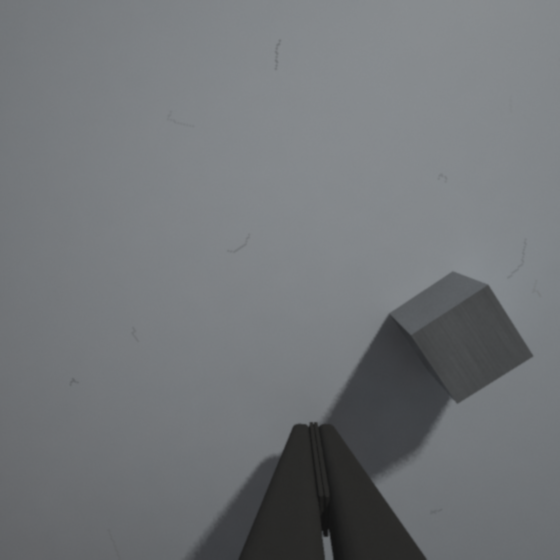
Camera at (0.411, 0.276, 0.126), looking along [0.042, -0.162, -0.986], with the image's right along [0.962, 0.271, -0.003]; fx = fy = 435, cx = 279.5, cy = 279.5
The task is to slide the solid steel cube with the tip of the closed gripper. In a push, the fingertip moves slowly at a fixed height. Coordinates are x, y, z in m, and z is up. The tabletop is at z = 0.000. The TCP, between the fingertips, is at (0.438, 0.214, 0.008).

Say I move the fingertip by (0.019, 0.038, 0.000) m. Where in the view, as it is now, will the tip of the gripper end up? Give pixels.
(417, 334)

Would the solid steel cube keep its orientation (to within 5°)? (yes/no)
no

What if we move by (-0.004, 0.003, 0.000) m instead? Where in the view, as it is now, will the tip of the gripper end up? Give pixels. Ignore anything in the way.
(303, 424)

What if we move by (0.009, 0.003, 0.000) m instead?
(346, 436)
